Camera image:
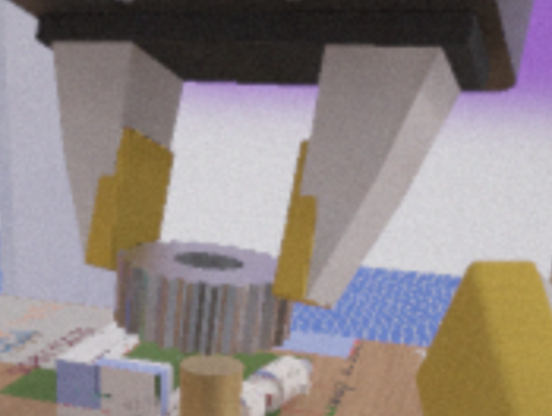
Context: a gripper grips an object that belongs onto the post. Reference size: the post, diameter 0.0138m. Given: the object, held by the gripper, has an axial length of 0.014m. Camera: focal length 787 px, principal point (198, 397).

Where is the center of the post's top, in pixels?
(211, 364)
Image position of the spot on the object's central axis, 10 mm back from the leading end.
(206, 279)
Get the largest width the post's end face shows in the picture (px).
64 px
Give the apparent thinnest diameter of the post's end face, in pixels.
21 px
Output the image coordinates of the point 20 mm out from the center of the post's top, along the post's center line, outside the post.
(216, 273)
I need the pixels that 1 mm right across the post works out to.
4.6
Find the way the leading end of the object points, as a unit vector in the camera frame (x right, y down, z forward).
[-0.10, 0.91, 0.39]
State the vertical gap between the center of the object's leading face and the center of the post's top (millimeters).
8.8 mm
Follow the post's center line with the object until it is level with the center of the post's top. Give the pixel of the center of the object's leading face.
(200, 363)
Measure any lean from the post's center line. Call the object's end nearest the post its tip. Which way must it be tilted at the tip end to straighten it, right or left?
right
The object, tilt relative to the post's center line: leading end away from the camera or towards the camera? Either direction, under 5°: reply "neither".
neither
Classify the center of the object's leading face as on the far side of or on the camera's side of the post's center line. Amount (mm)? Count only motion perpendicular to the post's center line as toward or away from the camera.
Far side, 0.2 mm
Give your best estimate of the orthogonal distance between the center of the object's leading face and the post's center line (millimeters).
2.5 mm
